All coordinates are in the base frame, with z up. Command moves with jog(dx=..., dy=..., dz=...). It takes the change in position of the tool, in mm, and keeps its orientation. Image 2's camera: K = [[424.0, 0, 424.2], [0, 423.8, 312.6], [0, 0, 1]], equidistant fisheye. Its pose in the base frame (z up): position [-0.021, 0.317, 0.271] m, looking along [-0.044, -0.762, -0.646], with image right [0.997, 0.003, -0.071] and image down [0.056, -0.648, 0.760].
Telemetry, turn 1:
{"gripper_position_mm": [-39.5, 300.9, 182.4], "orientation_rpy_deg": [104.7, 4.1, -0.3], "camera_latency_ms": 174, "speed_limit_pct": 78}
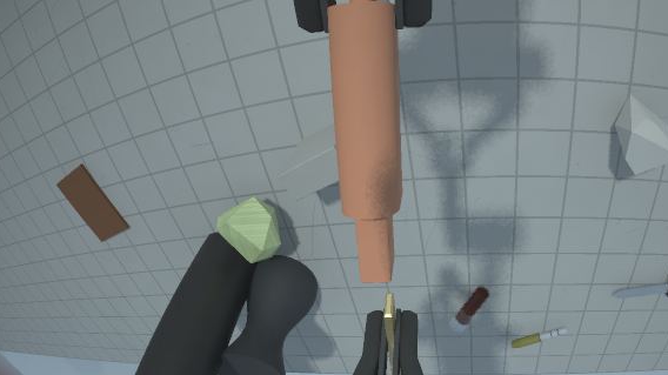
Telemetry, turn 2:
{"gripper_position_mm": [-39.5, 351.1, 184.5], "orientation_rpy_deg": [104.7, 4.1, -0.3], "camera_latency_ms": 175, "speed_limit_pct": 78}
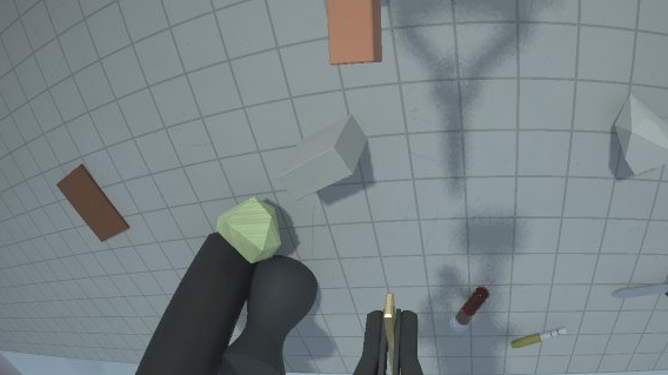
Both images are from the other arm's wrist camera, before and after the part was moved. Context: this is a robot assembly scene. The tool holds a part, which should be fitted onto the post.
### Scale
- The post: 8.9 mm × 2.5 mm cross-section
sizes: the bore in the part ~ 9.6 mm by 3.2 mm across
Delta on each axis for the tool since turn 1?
[0.0, 50.2, 2.1]
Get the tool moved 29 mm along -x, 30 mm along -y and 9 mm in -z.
jog(dx=-29.0, dy=-30.0, dz=-9.0)
